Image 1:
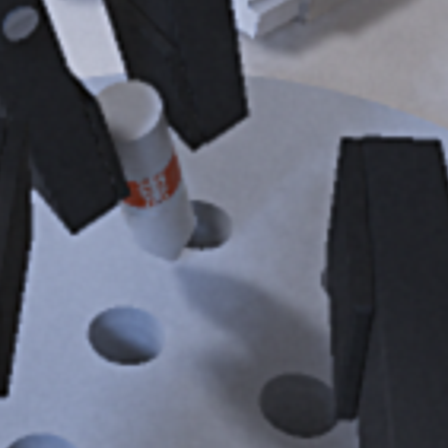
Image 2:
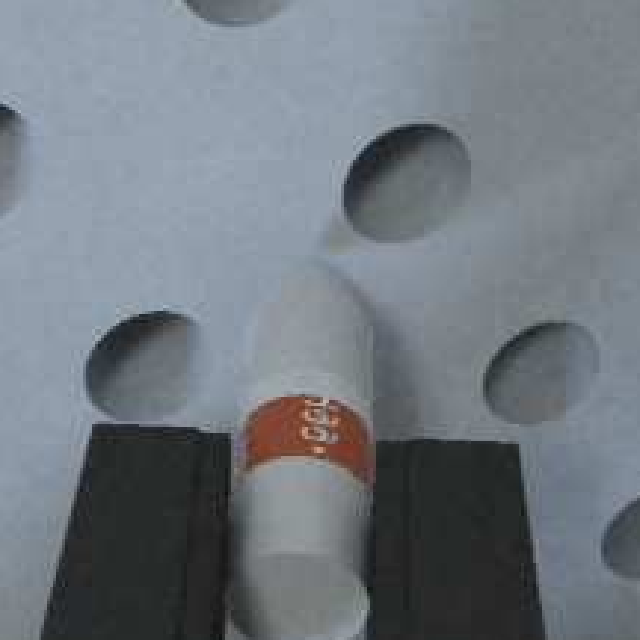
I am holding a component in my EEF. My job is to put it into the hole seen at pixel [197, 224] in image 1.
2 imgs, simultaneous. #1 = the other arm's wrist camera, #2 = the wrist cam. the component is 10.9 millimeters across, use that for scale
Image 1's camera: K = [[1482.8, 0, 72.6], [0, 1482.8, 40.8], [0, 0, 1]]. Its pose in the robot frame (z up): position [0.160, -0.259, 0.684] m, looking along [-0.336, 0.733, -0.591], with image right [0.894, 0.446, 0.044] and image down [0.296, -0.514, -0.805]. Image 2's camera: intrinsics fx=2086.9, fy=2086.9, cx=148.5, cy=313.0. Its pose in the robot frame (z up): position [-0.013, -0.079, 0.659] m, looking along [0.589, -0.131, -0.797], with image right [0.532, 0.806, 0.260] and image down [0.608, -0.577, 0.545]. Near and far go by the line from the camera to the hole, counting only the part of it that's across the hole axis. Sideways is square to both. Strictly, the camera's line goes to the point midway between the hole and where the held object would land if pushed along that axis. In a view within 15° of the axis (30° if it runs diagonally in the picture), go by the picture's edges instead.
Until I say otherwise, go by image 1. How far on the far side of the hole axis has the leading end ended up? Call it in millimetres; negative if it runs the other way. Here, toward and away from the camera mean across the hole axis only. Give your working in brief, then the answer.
Image 1: leading end at (171, 255), hole at (197, 224)
Image 2: leading end at (313, 268), hole at (407, 184)
Let g be the gap along the axis, d the offset away from image 1's camera, and s the offset to the right in image 1
s ≈ -3.6 mm
In image 1 it looks -5.5 mm out along the axis: 0.73 g + 0.68 d + 0.01 s = -5.5
In image 2 it looks -11.1 mm across the axis (right is positive): 0.95 d + 0.31 s = -11.1
Solving: g = 2.3 mm, d = -10.5 mm
=> -10.5
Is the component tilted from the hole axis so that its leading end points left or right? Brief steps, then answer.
Leading end at (171, 255)
30 mm back along its center line: (138, 154)
If it were straight, that would be at (188, 114)
The difference has a component of 43.7 px left
At about 6.59 px/mm, that's 43.7 / 6.59 = 6.6 mm
Its rear end leans asin(6.6 / 30) = 13° that way, so its leading end points right
=> Right
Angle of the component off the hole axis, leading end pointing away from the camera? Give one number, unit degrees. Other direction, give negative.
17
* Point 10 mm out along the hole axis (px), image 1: (202, 181)
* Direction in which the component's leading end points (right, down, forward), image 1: [0.22, 0.62, 0.76]
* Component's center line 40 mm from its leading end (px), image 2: (296, 592)
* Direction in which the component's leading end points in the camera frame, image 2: [0.09, -0.63, 0.77]
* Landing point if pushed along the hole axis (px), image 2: (305, 255)
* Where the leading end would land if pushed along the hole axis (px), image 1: (170, 264)
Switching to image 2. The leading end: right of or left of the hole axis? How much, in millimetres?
Left, 11.1 mm
